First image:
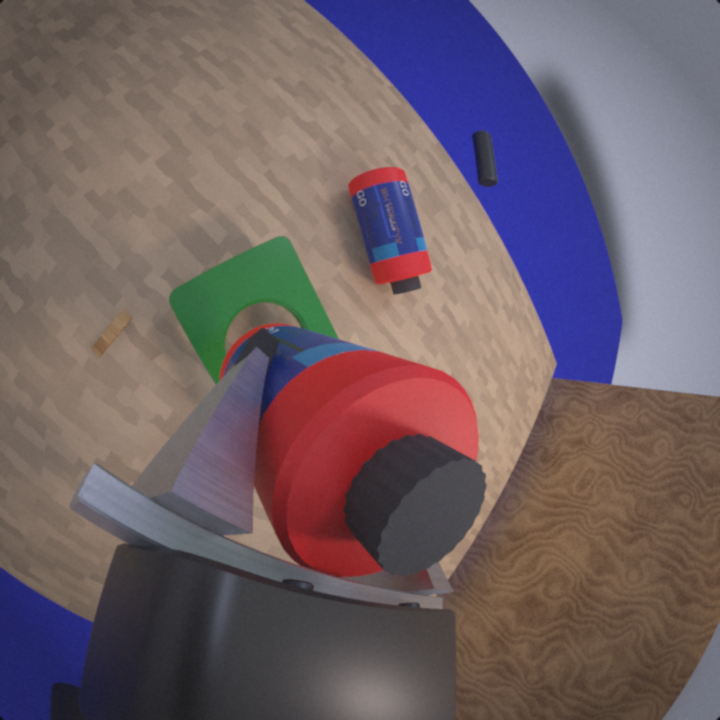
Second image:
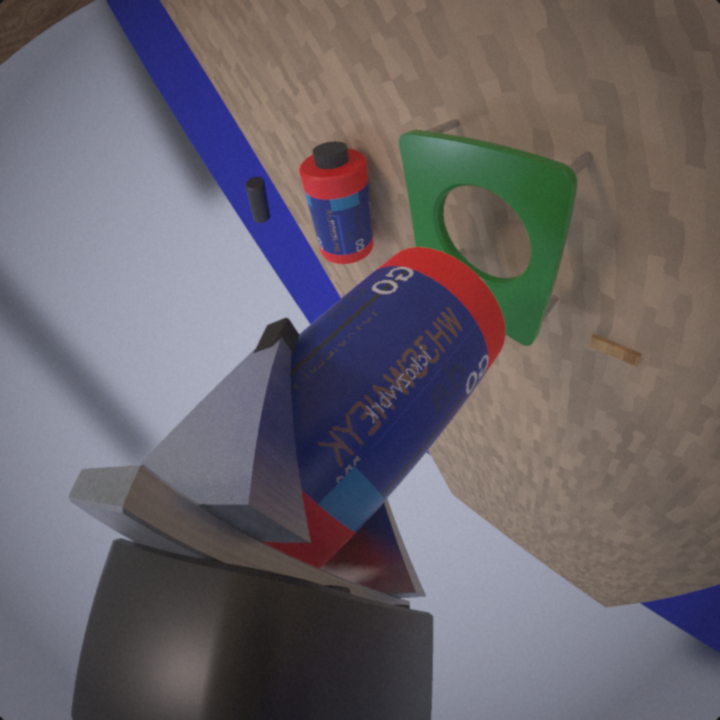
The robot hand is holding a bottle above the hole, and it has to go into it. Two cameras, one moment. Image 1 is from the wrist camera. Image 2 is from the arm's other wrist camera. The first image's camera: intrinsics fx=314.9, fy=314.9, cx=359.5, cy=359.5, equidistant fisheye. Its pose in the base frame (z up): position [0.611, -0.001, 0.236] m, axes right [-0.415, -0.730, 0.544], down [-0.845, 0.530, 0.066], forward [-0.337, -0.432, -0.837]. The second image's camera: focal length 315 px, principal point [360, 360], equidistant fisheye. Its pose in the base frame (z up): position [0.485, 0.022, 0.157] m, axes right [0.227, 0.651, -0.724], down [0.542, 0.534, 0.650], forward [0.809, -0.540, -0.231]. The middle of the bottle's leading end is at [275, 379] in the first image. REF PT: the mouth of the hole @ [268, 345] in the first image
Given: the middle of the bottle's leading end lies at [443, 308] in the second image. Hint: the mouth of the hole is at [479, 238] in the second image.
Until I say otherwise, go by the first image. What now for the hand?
Swing the bottle's rear end 7° up in the image, pivoting on its leading end. Shift the bottle 17.1 mm up in the image and 8.5 mm away from the camera. Then guide it straight in.
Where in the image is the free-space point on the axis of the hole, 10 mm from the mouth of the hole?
[273, 345]
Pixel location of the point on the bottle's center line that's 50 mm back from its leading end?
[315, 417]
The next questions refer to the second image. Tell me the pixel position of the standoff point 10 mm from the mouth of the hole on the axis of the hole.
[468, 248]
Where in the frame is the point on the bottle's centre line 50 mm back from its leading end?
[351, 405]
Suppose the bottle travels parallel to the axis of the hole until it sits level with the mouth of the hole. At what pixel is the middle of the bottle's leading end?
[512, 242]
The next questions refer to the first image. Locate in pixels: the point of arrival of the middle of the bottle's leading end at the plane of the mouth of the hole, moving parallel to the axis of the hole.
[249, 369]
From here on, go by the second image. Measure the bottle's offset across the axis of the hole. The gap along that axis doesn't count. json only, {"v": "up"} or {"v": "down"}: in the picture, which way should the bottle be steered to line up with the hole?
{"v": "up"}
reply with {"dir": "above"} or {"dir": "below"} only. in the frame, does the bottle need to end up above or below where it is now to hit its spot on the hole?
{"dir": "above"}
